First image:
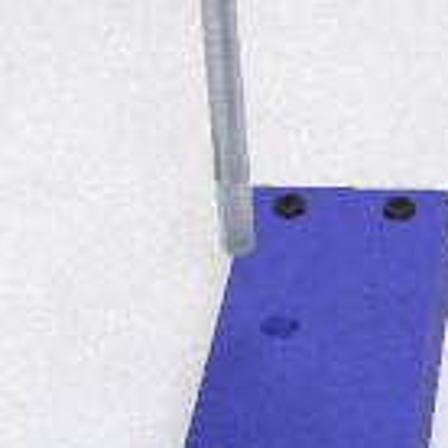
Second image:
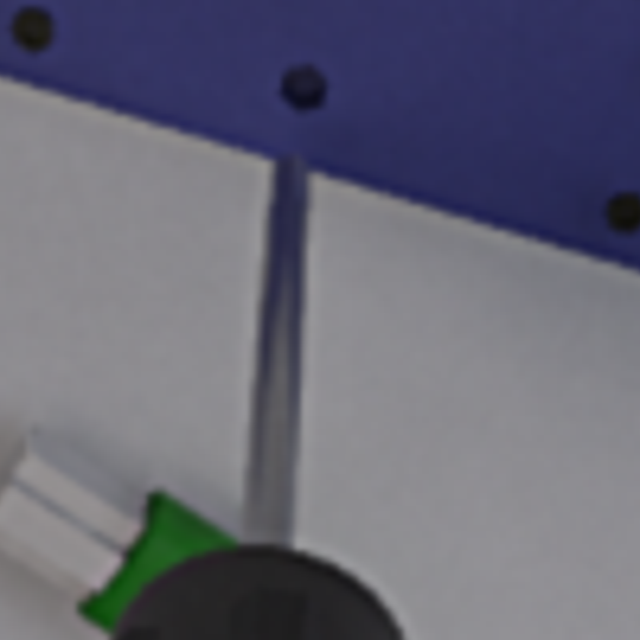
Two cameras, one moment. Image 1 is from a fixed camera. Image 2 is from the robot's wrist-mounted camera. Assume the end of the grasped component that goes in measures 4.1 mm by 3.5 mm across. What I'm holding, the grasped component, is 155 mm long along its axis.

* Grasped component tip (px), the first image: (238, 249)
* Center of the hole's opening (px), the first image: (279, 327)
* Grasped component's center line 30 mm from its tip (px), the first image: (219, 20)
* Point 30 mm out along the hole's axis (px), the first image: (262, 103)
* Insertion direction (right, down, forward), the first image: [0.08, 0.91, 0.40]
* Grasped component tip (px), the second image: (289, 173)
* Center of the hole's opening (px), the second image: (303, 88)
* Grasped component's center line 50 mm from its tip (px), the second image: (274, 428)
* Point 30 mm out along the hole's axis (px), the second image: (296, 217)
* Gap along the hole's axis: 10.6 mm
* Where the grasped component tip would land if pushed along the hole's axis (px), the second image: (292, 130)
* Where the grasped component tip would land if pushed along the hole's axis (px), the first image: (244, 326)

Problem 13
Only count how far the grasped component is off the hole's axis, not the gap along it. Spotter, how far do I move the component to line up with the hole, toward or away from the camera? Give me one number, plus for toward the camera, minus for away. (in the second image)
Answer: +4.0 mm

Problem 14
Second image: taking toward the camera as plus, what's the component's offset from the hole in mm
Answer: -4.0 mm

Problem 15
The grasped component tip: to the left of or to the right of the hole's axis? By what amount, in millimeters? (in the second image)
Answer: Left, 0.9 mm

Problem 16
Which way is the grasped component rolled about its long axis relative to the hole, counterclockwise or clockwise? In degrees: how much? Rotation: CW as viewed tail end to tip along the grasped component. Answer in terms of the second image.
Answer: Hard to tell from this view: probably between 19.0° clockwise and 15.0° counterclockwise. I'd look again from closer, or from another side.

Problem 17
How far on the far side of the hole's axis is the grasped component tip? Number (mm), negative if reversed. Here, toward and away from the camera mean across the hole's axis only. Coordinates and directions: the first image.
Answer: 0.6

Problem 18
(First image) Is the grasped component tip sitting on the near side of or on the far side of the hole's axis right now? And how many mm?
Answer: Far side, 0.6 mm
